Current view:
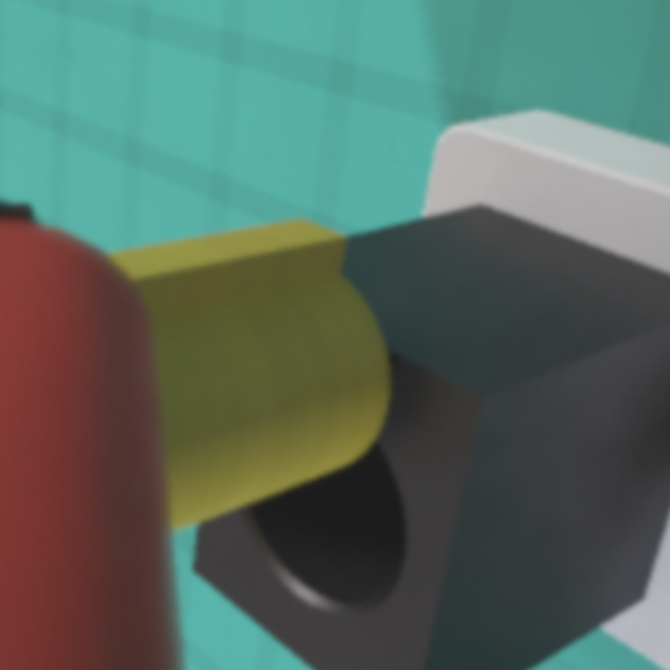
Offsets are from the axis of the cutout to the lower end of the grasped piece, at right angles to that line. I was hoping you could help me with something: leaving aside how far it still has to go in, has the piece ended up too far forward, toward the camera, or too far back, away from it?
forward

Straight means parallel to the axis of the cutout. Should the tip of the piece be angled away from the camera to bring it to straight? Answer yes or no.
no

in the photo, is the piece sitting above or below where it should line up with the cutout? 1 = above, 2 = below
1

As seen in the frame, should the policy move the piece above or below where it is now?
Below

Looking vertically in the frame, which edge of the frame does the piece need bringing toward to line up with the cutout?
The bottom edge
